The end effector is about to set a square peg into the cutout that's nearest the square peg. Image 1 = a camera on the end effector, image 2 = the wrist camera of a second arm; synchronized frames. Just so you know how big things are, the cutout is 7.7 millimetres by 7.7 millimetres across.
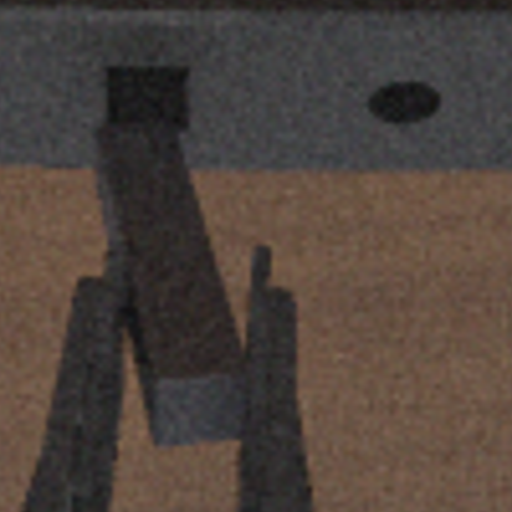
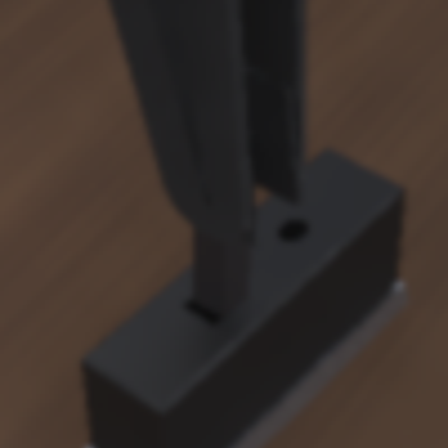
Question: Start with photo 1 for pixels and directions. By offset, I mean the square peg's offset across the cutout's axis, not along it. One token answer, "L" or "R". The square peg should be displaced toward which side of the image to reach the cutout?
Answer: R

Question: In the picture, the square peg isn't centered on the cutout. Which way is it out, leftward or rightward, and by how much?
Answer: Leftward, 1.2 mm

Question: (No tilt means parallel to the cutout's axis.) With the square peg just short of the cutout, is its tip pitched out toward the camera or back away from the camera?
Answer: Back away from the camera

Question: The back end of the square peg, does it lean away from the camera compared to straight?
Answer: No

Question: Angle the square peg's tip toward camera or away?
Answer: toward

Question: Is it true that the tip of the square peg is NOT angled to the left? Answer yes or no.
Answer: no

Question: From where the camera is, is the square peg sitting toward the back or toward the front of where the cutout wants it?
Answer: back

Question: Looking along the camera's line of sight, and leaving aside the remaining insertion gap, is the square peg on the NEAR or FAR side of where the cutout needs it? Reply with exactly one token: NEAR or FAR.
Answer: FAR

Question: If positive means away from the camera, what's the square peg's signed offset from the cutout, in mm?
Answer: +3.1 mm
